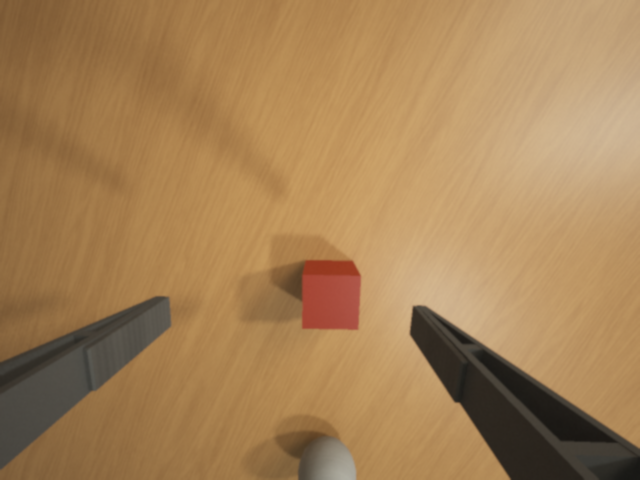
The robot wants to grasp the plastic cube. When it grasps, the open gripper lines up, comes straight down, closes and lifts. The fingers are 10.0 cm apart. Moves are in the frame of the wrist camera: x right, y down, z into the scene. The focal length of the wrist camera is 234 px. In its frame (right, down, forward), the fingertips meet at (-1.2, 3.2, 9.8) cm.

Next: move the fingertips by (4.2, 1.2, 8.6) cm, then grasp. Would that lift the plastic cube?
Yes.
